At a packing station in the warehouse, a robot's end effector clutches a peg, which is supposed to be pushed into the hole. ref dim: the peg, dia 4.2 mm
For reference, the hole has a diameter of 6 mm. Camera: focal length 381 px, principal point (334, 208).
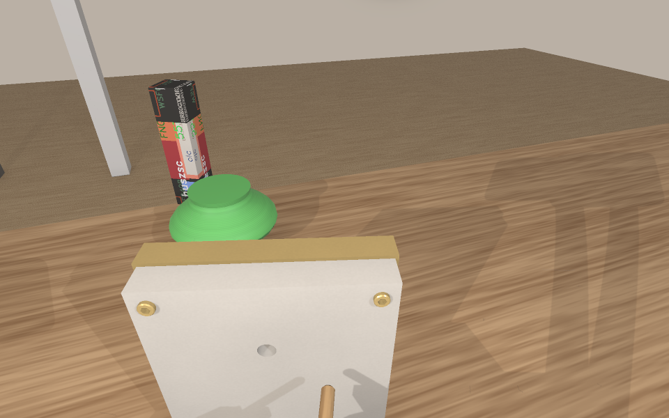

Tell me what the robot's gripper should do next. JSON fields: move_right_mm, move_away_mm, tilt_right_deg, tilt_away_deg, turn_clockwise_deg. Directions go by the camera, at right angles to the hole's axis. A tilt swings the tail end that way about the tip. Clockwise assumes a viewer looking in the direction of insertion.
{"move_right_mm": -19.2, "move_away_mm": -5.8, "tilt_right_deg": 7, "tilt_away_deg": -2, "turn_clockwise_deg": 0}
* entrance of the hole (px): (266, 350)
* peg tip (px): (328, 387)
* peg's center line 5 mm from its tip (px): (326, 403)
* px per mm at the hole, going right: 3.3
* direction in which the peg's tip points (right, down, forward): [0.07, -0.56, 0.83]
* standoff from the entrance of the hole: 8.7 mm
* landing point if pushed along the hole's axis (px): (327, 362)
